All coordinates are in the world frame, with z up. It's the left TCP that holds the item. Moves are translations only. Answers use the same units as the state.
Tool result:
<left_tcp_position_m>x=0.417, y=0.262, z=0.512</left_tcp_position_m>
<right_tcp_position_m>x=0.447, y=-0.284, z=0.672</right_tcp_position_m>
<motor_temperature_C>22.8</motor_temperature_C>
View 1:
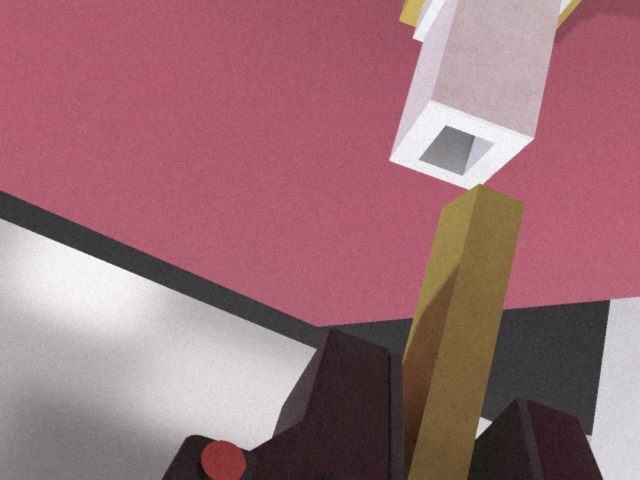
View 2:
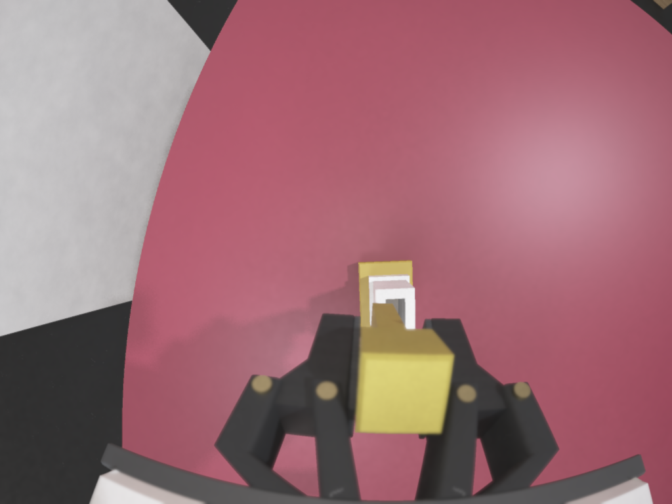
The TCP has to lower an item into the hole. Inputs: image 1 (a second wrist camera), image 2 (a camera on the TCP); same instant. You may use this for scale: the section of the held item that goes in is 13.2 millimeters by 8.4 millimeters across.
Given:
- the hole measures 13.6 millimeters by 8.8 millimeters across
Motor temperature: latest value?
22.8 C
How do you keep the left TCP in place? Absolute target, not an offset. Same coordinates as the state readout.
x=0.417, y=0.262, z=0.512
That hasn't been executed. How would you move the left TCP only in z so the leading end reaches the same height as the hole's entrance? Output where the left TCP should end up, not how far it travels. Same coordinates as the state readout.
x=0.417, y=0.262, z=0.504
